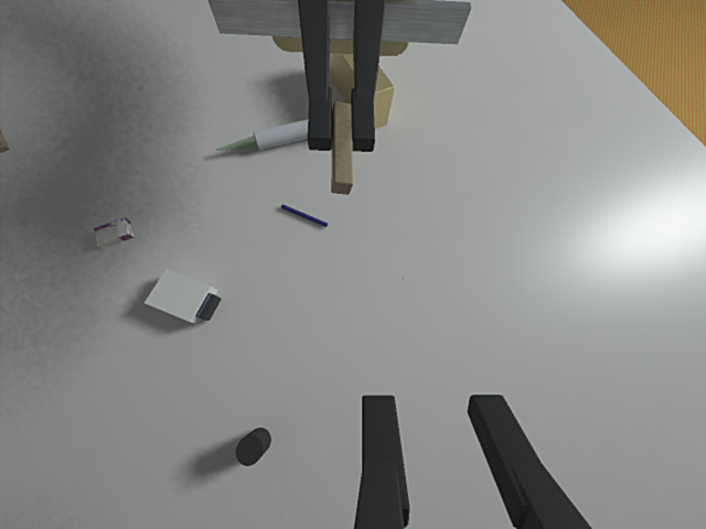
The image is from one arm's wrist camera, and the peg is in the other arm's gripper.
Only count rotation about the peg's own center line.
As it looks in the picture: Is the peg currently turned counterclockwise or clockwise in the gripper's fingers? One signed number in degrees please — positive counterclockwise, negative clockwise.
-10
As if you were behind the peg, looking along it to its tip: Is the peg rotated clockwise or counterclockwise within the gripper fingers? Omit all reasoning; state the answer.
counterclockwise
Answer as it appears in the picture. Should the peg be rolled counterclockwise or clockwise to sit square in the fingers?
counterclockwise
